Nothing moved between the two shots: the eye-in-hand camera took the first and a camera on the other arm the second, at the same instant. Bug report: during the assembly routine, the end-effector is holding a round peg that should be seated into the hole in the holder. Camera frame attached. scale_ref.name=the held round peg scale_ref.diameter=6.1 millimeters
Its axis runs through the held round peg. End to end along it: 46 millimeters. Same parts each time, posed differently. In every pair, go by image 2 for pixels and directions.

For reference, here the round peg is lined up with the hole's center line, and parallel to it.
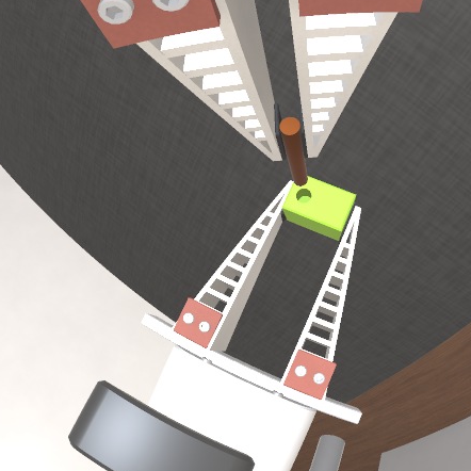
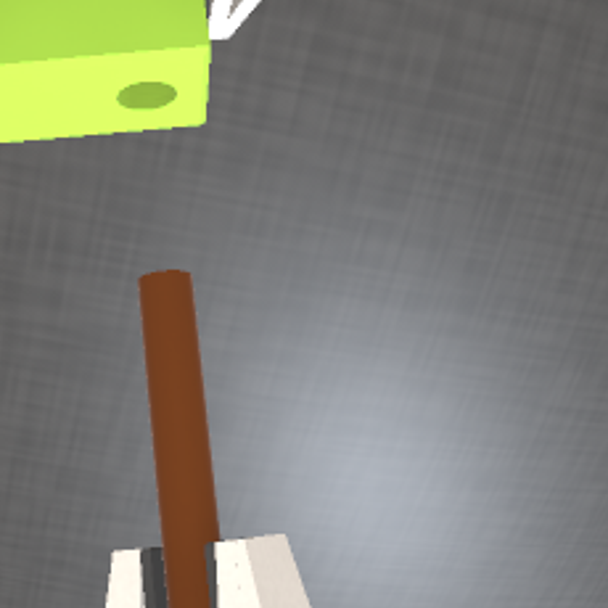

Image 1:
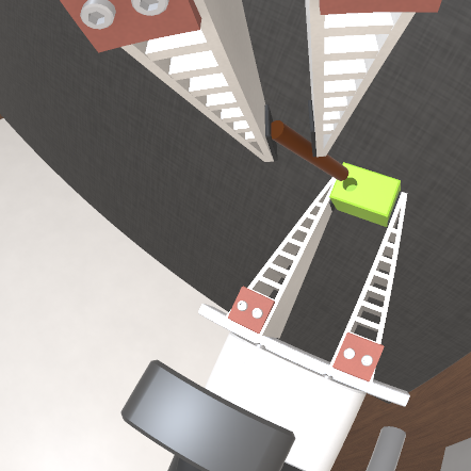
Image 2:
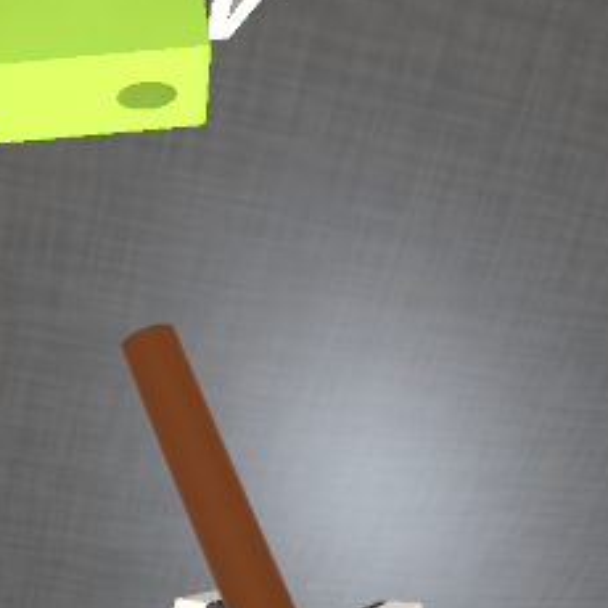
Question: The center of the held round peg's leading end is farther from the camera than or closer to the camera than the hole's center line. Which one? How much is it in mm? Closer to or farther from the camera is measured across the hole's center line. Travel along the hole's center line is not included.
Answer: 5 mm closer
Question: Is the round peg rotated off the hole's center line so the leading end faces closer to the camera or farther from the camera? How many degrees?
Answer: 8° farther
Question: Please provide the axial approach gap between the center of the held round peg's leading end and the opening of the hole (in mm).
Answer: 30
